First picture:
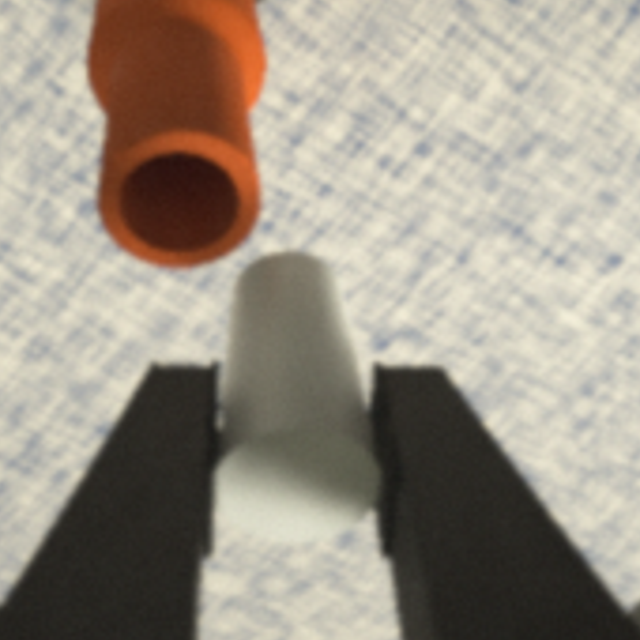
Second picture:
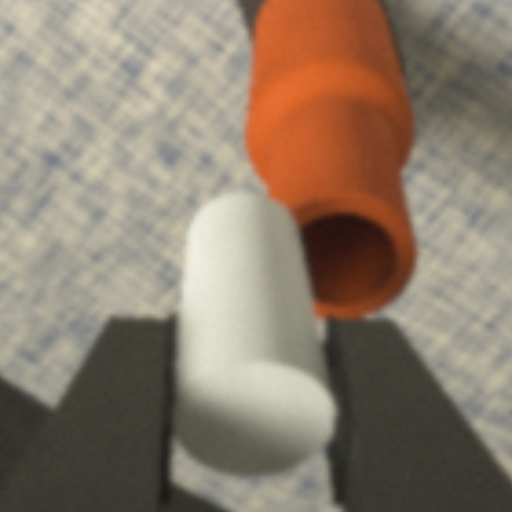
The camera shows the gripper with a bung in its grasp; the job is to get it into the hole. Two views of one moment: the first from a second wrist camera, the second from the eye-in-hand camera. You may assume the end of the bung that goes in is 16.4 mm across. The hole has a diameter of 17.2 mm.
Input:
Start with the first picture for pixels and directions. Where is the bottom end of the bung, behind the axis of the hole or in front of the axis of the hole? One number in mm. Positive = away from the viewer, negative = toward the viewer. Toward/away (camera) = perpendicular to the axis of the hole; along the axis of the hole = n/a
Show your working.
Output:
The first picture: leading end at (287, 296), hole at (179, 203)
The second picture: leading end at (243, 238), hole at (340, 260)
Let g be the gap along the axis, d the offset away from the first picture's camera, and s the offset to the right in the first picture
s ≈ 13.4 mm
In the first picture it looks 13.7 mm out along the axis: 0.5 g + 0.86 d - 0.07 s = 13.7
In the second picture it looks -4.3 mm out along the axis: 0.49 g - 0.87 d - 0.02 s = -4.3
Solving: g = 10.8 mm, d = 10.7 mm
So: 10.7

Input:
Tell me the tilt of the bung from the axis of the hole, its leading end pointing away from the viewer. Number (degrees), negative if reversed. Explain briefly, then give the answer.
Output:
Leading end at (287, 296)
30 mm back along its center line: (294, 428)
If it were straight, that would be at (313, 437)
The difference has a component of 10.3 px toward the viewer
At about 6.12 px/mm, that's 10.3 / 6.12 = 1.7 mm
Its tail end leans asin(1.7 / 30) = 3° that way, so its leading end points away from the viewer
So: 3

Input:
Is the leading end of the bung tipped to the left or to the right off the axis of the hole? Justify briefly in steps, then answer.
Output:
Leading end at (287, 296)
30 mm back along its center line: (294, 428)
If it were straight, that would be at (313, 437)
The difference has a component of 17.6 px to the left
At about 8.9 px/mm, that's 17.6 / 8.9 = 2.0 mm
Its tail end leans asin(2.0 / 30) = 4° that way, so its leading end points to the right
So: Right

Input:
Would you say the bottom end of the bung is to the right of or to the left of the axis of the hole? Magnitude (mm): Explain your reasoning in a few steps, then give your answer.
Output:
Leading end at (287, 296), hole at (179, 203)
Gap along the axis ≈ 10.7 mm
Pushed straight in, it lands at (280, 256)
Its miss has a component of 95.1 px to the right
Scale that way ≈ 7.08 px/mm
Offset = 95.1 / 7.08 = 13.4 mm
So: Right, 13.4 mm
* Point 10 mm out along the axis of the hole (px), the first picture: (180, 240)
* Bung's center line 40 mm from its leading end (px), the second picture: (253, 417)
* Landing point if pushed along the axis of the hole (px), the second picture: (246, 205)
